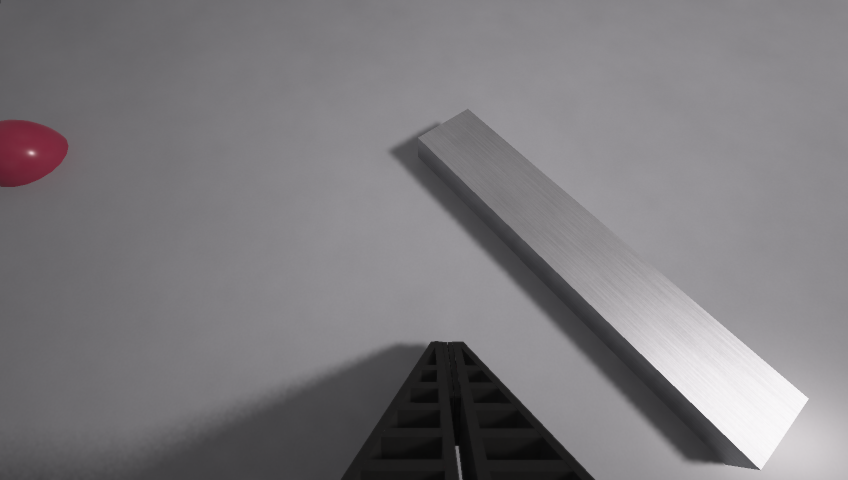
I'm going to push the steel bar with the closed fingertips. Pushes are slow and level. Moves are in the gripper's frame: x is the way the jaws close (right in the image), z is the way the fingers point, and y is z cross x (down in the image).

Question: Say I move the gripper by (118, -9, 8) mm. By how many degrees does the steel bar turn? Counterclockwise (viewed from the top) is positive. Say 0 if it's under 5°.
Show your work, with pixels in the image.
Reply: The push goes from (446, 362) to (748, 330).
In the image, it goes mostly right.
The center of mass is at (571, 251).
The push's line passes below the center of mass.
Pushing right, below the center of mass, turns it counterclockwise.
Answer: 27
